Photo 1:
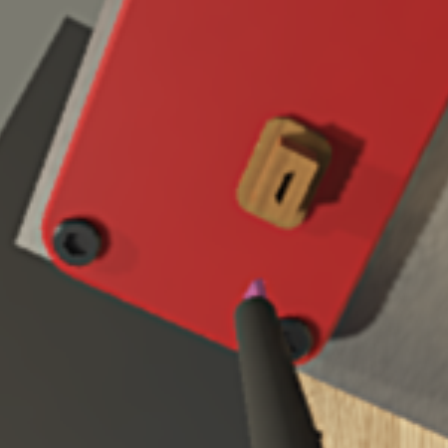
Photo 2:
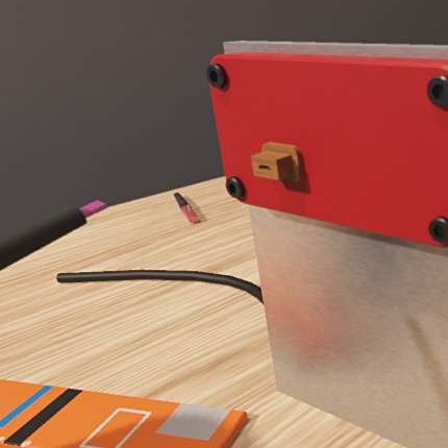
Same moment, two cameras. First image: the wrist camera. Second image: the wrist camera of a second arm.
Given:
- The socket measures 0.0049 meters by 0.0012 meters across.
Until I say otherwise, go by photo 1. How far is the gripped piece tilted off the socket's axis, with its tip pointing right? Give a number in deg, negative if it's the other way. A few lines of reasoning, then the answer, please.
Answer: Tip at [249, 293]
20 mm back along its center line: [274, 396]
If it were straight, that would be at [244, 368]
The difference has a component of 30.9 px right
At about 10.77 px/mm, that's 30.9 / 10.77 = 2.9 mm
Its tail end leans asin(2.9 / 20) = 8° that way, so its tip points left
Answer: -8

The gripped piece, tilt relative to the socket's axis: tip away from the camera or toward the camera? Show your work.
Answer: Tip at [249, 293]
20 mm back along its center line: [274, 396]
If it were straight, that would be at [244, 368]
The difference has a component of 27.8 px away from the camera
At about 10.05 px/mm, that's 27.8 / 10.05 = 2.8 mm
Its tail end leans asin(2.8 / 20) = 8° that way, so its tip points toward the camera
Answer: Toward

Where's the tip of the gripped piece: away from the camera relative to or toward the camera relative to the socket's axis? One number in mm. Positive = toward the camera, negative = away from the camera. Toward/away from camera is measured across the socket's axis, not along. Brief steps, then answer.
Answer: Photo 1: tip at [249, 293], socket at [284, 187]
Photo 2: tip at [102, 203], socket at [264, 167]
Let g be the gap along the axis, d the offset away from photo 1's camera, and s the offset to the right in photo 1
s ≈ -3.5 mm
In photo 1 it looks 10.6 mm out along the axis: 0.27 g + 0.96 d + 0.03 s = 10.6
In photo 2 it looks 32.4 mm out along the axis: 0.76 g + 0.65 d - 0.03 s = 32.4
Solving: g = 43.4 mm, d = -1.1 mm
Answer: 1.1

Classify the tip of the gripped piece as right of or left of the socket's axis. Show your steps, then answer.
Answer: Tip at [249, 293], socket at [284, 187]
Gap along the axis ≈ 43.6 mm
Pushed straight in, it lands at [257, 177]
Its miss has a component of 26.8 px left
Scale that way ≈ 7.69 px/mm
Offset = 26.8 / 7.69 = 3.5 mm
Answer: Left
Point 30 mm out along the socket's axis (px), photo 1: [283, 262]
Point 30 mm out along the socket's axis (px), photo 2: [166, 200]
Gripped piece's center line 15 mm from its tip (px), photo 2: [25, 240]
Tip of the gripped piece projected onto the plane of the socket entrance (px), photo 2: [261, 154]

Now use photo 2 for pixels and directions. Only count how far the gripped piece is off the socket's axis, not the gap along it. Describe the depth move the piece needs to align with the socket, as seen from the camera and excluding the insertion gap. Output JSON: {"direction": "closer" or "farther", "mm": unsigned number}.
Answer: {"direction": "farther", "mm": 0.9}

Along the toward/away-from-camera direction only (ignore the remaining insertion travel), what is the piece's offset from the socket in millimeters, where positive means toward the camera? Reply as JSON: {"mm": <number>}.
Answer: {"mm": 0.9}
